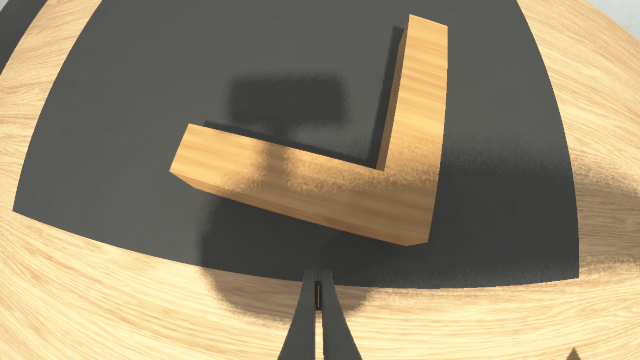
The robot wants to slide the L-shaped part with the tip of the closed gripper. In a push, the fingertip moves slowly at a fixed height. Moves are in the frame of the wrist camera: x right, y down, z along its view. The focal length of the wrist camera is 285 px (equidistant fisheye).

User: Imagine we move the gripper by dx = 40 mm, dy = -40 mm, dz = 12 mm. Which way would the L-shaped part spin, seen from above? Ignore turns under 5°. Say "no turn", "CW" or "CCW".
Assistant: CCW
